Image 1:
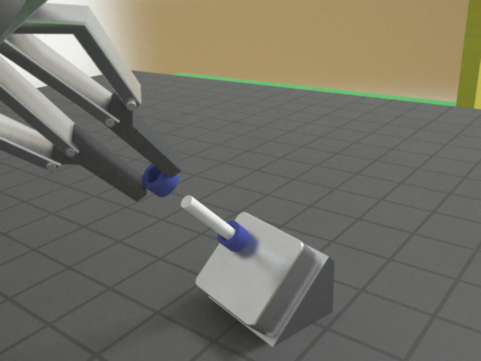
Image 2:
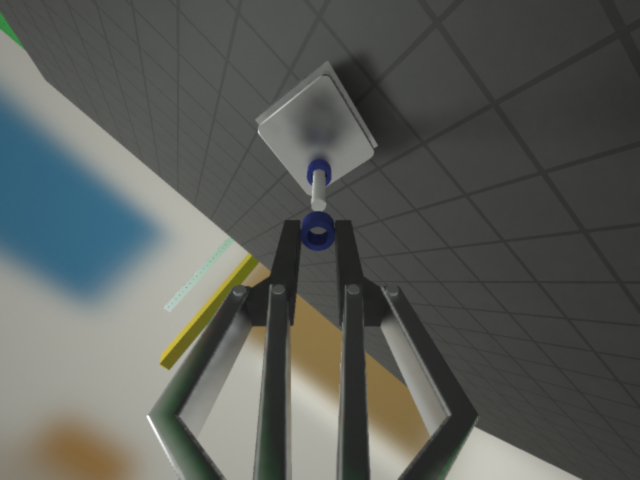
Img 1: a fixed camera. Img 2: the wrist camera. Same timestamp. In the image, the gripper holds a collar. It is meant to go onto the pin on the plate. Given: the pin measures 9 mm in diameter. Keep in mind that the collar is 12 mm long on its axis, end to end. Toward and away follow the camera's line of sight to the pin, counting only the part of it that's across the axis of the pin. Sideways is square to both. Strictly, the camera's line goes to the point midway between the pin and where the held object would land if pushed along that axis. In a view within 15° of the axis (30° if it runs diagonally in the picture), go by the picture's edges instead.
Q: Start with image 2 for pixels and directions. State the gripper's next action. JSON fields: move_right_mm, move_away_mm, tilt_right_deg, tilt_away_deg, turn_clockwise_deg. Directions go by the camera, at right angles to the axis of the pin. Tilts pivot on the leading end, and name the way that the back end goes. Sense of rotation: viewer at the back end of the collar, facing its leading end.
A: {"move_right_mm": -0.1, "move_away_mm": -2.9, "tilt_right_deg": 1, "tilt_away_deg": 2, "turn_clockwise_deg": 0}
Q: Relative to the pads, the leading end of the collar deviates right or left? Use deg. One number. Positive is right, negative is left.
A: 0
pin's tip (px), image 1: (186, 201)
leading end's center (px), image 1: (166, 183)
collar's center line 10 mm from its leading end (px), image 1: (156, 176)
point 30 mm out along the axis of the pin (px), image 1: (154, 177)
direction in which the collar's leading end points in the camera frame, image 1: [0.55, 0.47, 0.69]
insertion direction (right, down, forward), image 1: [0.57, 0.50, 0.66]
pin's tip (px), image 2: (318, 205)
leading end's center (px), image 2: (318, 225)
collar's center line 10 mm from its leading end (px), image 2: (317, 234)
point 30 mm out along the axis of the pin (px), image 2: (317, 232)
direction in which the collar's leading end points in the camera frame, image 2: [0.01, -0.54, 0.84]
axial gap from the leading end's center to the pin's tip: 18 mm
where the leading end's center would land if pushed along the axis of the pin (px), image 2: (318, 209)
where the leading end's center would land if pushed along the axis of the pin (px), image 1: (185, 198)
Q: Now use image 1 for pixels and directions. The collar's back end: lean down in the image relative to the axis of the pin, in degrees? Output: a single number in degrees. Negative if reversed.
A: +1
